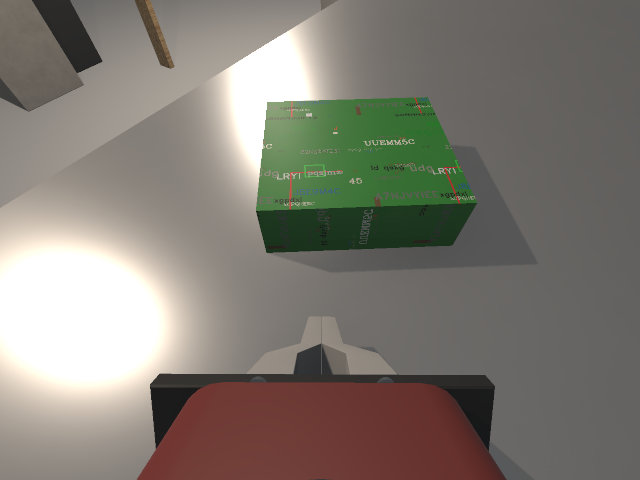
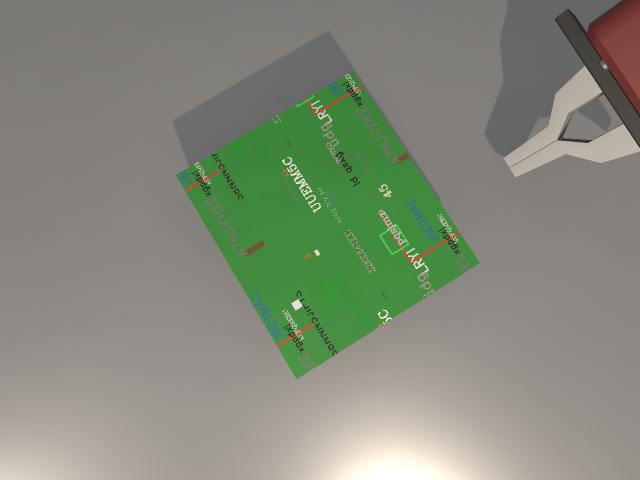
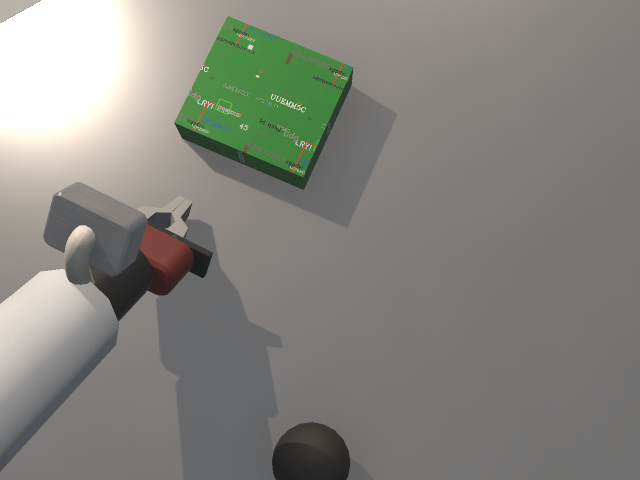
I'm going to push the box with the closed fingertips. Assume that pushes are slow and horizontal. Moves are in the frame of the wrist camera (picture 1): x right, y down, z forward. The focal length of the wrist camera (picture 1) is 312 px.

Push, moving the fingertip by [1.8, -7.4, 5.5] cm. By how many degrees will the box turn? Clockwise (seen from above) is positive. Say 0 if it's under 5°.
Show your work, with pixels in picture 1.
The push goes from [321, 332] to [350, 185].
In picture 1, it goes mostly up.
The center of mass is at [353, 168]. Projected to the push's height, it's at [352, 176].
The push's line passes through the center of mass.
Pushing up, through the center of mass, slides it with almost no turn.
Answer: 0

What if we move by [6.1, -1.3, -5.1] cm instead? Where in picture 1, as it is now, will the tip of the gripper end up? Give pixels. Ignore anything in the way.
[543, 339]

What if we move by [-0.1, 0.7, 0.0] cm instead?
[320, 348]

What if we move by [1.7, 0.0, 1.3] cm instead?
[356, 324]

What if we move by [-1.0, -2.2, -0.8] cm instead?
[298, 286]
